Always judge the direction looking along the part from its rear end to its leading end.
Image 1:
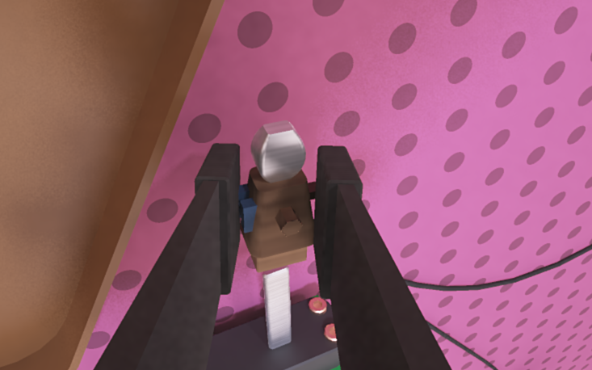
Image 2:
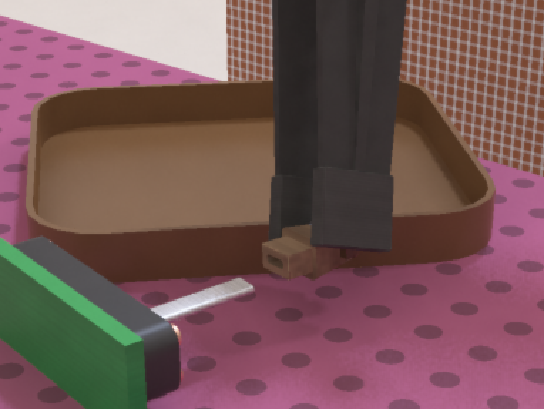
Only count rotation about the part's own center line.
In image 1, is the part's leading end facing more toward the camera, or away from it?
away
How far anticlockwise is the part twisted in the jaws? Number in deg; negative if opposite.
20
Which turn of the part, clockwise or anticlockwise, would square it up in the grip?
clockwise
